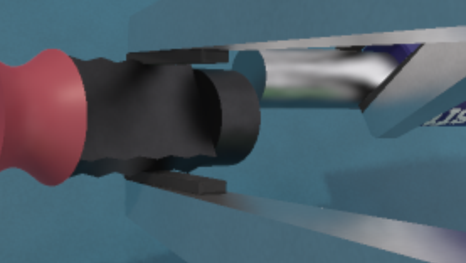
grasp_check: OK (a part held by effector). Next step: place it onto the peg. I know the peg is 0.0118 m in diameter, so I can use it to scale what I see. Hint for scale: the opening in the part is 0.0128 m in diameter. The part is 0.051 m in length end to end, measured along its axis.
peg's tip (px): [248, 77]
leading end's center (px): [228, 117]
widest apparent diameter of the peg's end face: 63 px
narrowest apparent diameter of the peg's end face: 35 px
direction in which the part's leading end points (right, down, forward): [0.79, 0.03, 0.61]
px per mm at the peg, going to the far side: 3.0
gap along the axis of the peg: 5.1 mm
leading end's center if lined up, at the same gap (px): [225, 76]
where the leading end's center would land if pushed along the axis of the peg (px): [251, 117]

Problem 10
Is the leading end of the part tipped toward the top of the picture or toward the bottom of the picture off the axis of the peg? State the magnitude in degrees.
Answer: 0°

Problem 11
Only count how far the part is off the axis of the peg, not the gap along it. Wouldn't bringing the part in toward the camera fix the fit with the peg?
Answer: No

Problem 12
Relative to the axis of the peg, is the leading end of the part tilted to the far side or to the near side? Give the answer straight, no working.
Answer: far side

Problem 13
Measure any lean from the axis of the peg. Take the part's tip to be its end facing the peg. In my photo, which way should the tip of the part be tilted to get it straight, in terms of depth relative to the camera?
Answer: Toward the camera
